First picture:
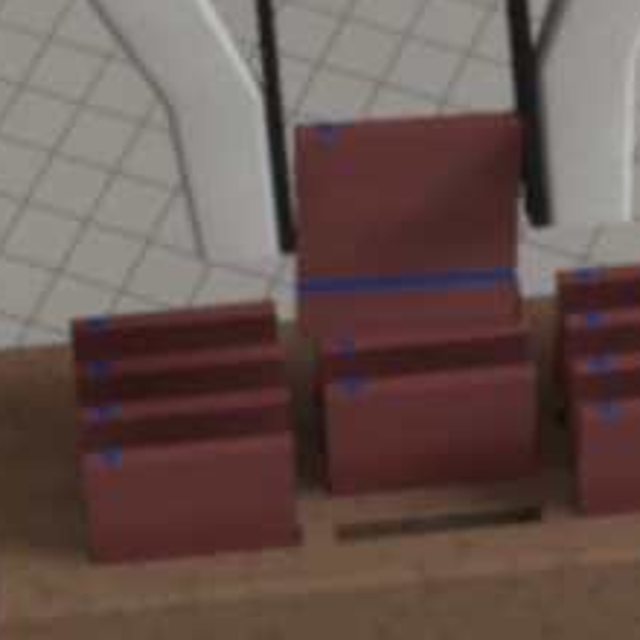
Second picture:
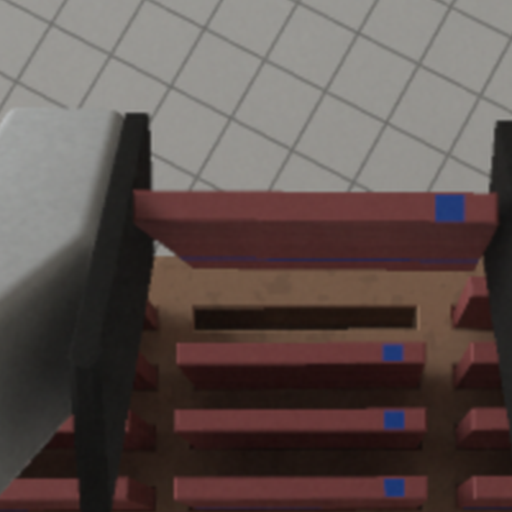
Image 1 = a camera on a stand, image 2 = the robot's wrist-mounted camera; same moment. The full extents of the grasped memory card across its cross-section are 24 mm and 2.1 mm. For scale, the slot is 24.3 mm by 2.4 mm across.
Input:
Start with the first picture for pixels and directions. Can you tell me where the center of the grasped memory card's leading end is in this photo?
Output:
[404, 329]
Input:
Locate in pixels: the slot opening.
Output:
[437, 522]
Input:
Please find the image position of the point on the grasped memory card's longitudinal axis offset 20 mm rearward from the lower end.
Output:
[407, 202]
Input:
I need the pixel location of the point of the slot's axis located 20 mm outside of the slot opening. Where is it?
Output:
[435, 421]
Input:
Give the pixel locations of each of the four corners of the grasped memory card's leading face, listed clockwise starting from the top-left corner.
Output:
[295, 328], [512, 315], [514, 329], [297, 342]
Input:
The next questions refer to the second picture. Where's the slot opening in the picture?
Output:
[305, 318]
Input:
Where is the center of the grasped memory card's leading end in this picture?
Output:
[333, 258]
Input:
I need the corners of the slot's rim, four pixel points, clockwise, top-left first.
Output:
[194, 307], [417, 306], [417, 328], [193, 329]
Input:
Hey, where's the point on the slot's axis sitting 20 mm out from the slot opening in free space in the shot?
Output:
[301, 285]
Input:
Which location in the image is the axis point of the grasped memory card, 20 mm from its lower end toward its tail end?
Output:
[322, 229]
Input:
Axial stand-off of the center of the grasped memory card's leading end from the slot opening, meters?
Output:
0.037 m
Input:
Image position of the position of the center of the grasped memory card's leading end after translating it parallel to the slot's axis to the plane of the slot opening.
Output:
[335, 324]
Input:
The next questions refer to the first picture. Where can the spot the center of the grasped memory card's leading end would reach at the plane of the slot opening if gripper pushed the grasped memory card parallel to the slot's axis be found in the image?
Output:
[409, 520]
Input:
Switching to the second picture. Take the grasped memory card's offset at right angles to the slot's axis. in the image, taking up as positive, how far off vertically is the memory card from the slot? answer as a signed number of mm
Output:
-1 mm
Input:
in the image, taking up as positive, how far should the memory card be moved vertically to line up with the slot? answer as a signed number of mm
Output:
+1 mm
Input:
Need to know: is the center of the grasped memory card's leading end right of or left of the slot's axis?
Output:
right
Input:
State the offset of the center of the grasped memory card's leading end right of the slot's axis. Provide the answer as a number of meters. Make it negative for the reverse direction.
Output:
0.003
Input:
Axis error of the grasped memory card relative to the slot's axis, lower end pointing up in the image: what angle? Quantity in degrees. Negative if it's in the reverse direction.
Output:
5
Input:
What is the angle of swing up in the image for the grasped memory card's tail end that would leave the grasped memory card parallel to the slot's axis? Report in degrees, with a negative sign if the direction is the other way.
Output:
5
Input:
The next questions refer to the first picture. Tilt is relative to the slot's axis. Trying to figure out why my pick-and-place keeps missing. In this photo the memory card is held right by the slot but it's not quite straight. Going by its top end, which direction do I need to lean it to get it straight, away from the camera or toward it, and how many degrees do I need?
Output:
Toward the camera, 5°
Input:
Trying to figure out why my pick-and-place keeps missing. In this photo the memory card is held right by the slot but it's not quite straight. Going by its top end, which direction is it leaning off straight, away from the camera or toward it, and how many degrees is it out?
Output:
Away from the camera, 5°
